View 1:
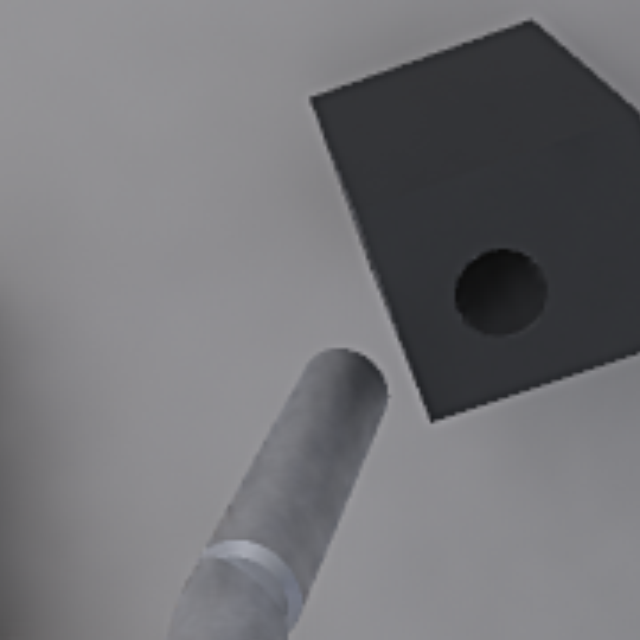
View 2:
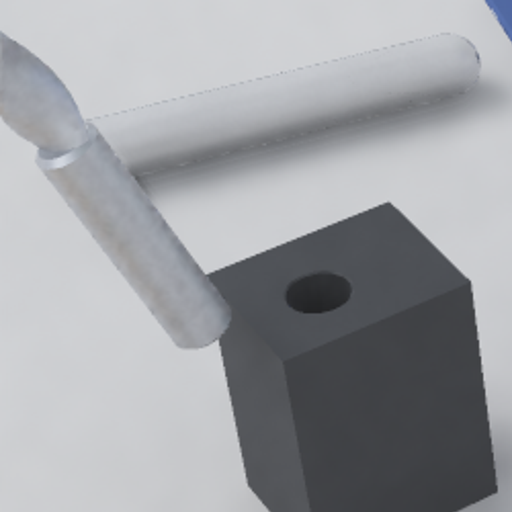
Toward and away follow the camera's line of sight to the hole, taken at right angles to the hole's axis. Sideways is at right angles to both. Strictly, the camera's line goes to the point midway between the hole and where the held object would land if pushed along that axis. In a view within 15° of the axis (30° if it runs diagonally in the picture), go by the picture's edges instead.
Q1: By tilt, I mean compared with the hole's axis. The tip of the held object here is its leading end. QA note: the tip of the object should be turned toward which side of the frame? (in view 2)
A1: Left

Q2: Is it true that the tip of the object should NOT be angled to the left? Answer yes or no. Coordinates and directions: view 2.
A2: no

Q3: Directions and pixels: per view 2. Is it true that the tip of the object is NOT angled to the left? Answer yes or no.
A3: yes

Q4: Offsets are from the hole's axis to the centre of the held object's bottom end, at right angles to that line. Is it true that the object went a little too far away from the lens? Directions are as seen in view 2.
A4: No

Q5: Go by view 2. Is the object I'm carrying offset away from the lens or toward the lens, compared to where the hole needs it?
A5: It's offset toward the lens.

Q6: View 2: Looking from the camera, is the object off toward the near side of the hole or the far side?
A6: Near side

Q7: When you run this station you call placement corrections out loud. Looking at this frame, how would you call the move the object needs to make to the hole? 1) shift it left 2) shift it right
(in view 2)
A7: 2

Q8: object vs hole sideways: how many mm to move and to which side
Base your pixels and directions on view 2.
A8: 13.6 mm, right
